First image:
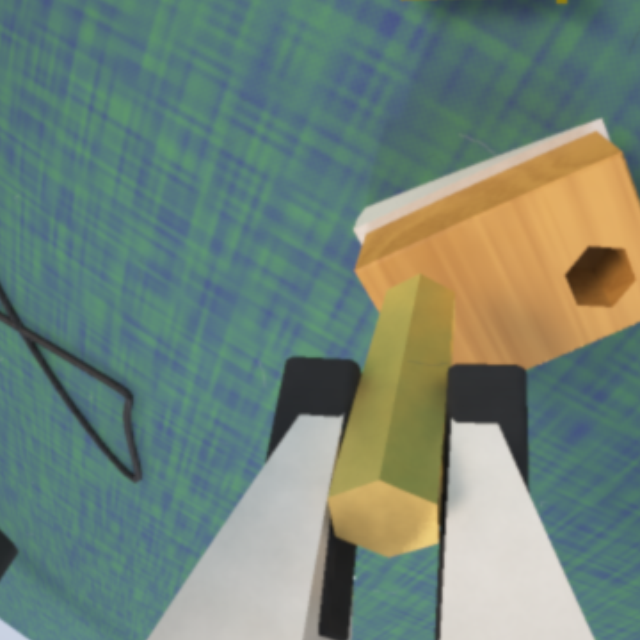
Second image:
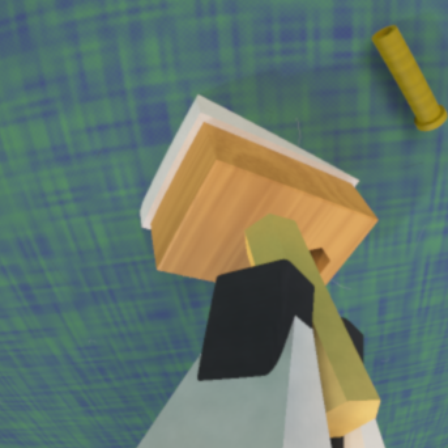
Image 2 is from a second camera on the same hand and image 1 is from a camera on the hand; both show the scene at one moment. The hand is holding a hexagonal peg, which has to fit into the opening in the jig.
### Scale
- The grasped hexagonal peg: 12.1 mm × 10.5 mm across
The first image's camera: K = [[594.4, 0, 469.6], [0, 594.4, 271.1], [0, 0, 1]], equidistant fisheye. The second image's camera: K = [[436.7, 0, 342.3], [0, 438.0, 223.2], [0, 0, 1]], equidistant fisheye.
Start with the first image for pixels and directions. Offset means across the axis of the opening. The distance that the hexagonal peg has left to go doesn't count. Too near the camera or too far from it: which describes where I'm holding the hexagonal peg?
Too near the camera.

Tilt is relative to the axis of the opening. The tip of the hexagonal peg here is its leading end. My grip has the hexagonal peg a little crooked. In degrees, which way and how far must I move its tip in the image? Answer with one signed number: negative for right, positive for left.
4°

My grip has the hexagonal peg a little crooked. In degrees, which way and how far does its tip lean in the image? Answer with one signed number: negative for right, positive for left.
-4°

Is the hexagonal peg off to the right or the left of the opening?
It's off to the left.

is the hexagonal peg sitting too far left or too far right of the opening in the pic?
too far left

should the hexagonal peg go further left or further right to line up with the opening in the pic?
further right
